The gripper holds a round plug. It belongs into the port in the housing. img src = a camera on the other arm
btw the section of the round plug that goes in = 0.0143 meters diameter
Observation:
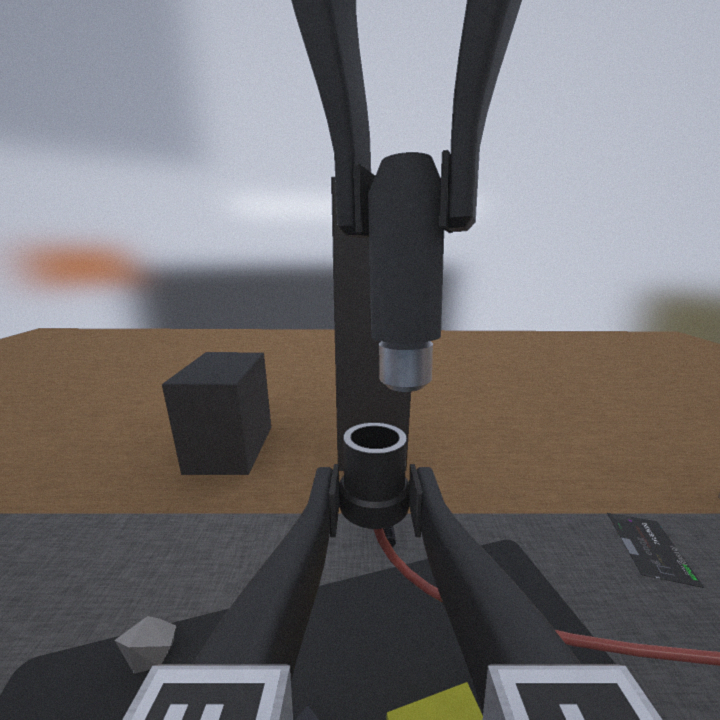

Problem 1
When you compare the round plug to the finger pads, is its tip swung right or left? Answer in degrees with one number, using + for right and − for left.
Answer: 0
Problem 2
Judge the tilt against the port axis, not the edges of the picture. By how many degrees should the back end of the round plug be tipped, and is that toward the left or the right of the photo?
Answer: 2°, toward the right.
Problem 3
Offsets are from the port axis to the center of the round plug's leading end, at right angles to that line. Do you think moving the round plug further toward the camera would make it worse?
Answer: Yes
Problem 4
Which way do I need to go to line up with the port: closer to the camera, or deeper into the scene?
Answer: Deeper into the scene.
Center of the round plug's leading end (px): (405, 385)
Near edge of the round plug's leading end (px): (406, 391)
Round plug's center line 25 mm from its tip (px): (405, 293)
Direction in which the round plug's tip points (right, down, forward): [0.03, 0.96, 0.26]
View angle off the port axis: 62°
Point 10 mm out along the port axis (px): (375, 405)
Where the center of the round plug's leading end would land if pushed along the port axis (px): (403, 439)
